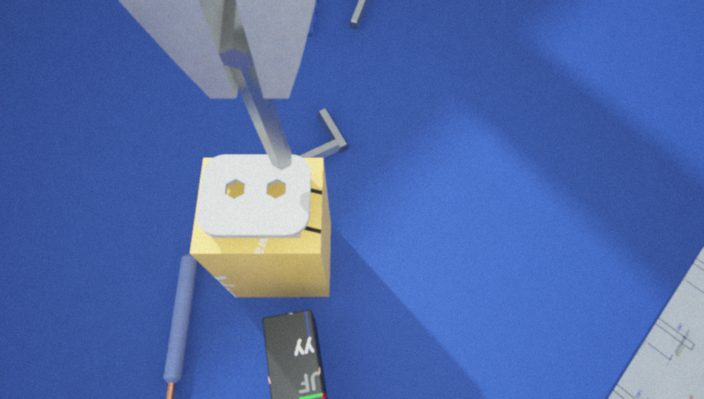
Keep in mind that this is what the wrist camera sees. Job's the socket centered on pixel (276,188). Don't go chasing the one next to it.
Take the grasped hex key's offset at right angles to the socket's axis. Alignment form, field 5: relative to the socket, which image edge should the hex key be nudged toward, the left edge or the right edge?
Left edge
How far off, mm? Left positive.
-4.9 mm
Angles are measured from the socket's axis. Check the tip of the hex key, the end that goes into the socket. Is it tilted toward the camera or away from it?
Away from it
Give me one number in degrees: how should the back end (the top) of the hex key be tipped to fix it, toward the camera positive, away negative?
-5.3°
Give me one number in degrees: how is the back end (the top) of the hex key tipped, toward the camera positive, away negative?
+5.3°
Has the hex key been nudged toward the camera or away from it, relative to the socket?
Away from it
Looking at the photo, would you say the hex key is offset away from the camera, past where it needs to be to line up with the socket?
Yes
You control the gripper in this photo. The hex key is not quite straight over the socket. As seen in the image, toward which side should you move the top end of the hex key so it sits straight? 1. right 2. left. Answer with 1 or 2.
1
